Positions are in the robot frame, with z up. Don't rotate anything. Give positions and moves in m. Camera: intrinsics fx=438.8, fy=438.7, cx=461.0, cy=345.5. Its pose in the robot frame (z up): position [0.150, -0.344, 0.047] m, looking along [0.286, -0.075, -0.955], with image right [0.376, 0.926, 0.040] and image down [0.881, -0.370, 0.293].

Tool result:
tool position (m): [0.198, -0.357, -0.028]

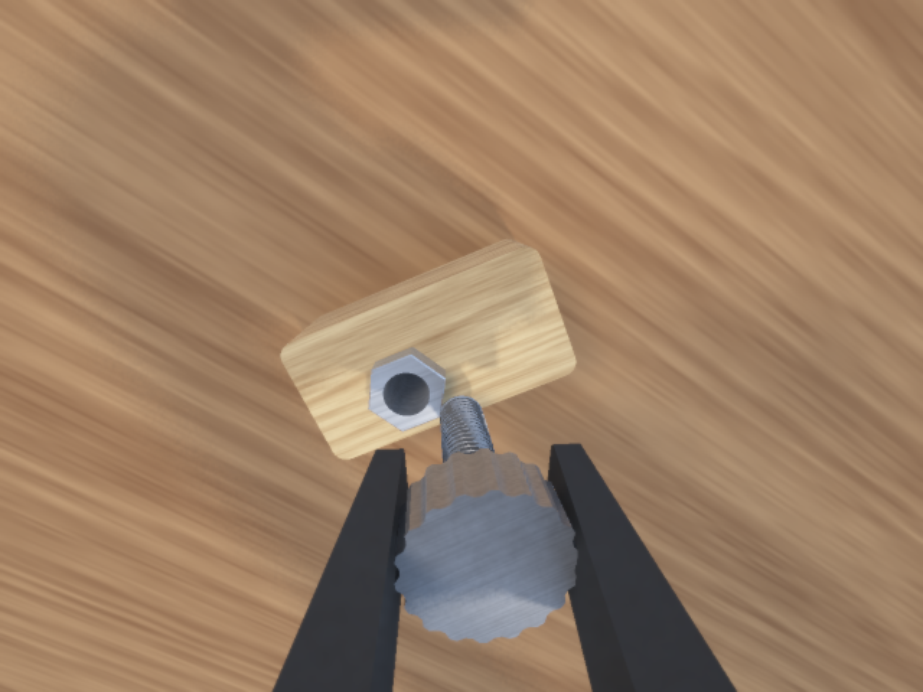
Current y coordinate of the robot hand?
-0.357 m
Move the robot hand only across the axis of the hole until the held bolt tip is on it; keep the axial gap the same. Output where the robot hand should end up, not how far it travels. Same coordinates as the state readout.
[0.188, -0.369, -0.028]
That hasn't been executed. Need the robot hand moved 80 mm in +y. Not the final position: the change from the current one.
[0.000, 0.080, 0.000]
